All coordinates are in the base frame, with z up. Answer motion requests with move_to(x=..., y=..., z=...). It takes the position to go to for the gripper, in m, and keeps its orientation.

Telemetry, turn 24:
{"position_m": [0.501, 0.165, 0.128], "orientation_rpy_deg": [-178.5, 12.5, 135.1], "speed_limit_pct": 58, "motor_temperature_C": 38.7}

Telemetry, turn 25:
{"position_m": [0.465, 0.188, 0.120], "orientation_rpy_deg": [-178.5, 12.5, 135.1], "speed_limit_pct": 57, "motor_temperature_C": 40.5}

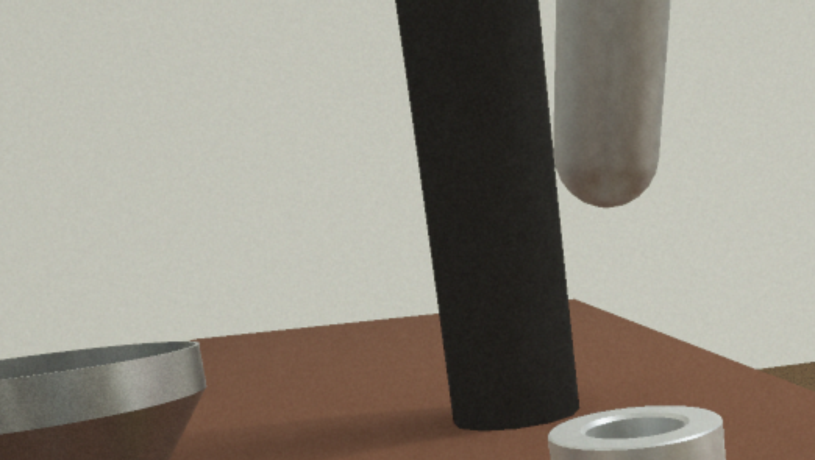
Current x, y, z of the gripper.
[0.465, 0.188, 0.120]
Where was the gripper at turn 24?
[0.501, 0.165, 0.128]
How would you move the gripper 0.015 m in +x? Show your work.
Now at [0.465, 0.188, 0.120]
Move by [0.015, 0.000, 0.000]
x: 0.465 + 0.015 = 0.480
y: 0.188 + 0.000 = 0.188
z: 0.120 + 0.000 = 0.120
Final answer: move_to(x=0.480, y=0.188, z=0.120)
